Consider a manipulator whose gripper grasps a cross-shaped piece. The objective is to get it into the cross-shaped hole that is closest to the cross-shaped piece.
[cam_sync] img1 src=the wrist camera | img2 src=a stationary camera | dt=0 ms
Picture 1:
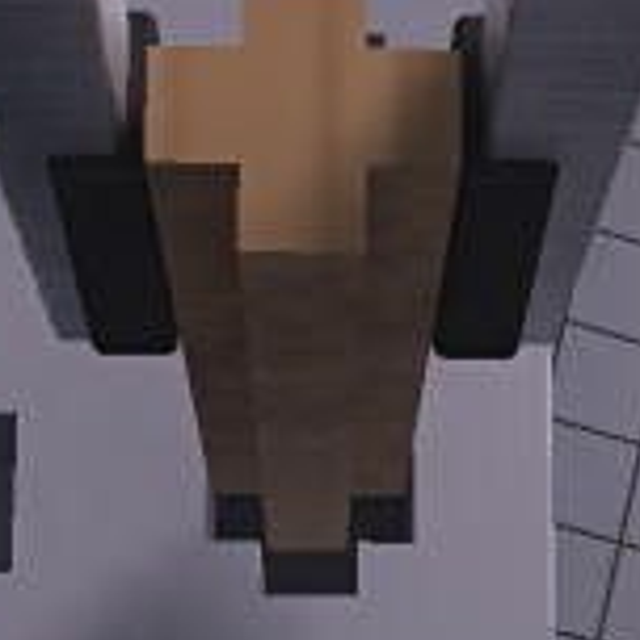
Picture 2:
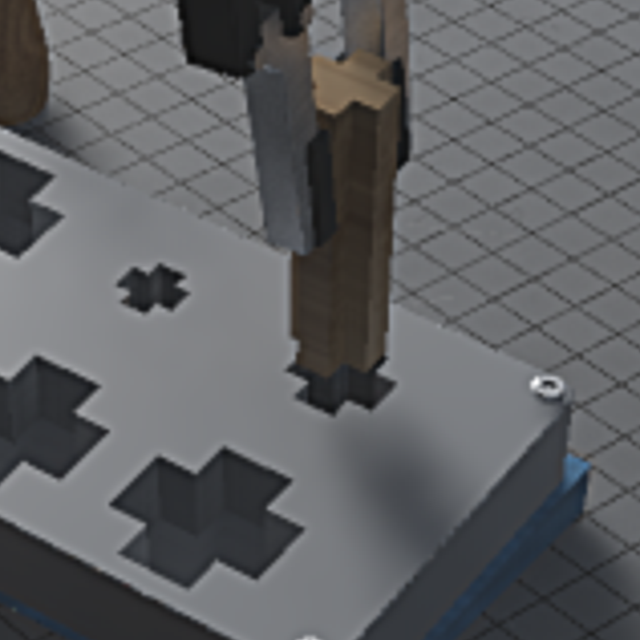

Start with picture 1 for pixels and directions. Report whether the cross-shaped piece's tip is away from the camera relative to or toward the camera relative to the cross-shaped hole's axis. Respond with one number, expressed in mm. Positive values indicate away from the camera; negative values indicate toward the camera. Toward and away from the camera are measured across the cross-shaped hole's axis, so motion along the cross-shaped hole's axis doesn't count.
1.2
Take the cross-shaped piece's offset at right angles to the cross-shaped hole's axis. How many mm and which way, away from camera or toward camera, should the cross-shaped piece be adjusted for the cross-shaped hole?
1.2 mm toward the camera.
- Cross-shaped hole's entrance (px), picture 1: (309, 494)
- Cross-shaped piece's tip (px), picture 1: (308, 457)
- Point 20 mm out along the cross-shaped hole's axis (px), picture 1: (308, 433)
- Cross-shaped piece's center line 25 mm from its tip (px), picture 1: (307, 369)
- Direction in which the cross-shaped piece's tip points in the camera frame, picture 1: [-0.01, 0.17, 0.99]
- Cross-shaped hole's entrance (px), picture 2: (341, 376)
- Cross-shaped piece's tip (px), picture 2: (337, 344)
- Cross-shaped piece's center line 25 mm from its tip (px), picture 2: (340, 257)
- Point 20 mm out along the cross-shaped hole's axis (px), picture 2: (343, 309)
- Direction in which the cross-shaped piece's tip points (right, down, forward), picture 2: [0.08, 0.65, 0.75]
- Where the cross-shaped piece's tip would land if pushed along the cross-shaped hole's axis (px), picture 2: (336, 374)
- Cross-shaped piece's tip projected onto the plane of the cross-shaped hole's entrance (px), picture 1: (308, 484)
